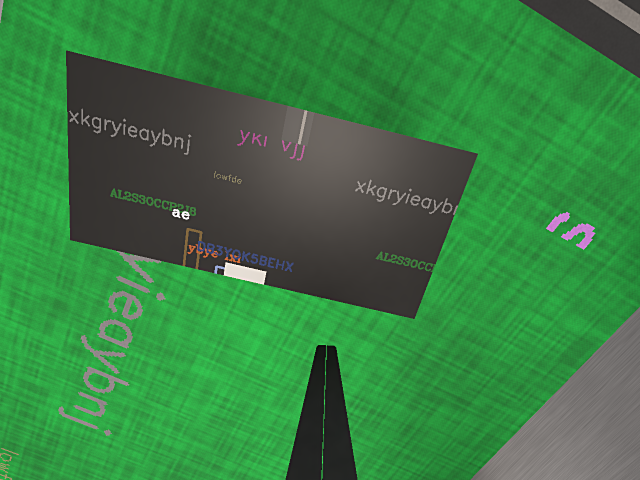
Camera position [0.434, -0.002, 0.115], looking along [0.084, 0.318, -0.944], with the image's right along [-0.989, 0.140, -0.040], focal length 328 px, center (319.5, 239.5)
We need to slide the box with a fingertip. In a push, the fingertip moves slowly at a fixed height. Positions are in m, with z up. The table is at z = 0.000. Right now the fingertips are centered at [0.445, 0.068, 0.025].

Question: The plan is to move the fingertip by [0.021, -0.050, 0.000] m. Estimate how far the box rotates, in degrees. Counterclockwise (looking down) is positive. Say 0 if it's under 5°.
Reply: -16

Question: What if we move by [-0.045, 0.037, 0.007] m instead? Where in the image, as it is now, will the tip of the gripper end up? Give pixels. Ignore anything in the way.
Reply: [474, 444]

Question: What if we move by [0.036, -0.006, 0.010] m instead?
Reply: [207, 366]

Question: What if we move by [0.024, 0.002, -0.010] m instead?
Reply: [264, 344]

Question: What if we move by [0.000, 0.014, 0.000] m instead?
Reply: [331, 385]

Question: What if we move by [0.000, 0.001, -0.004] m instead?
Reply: [327, 346]
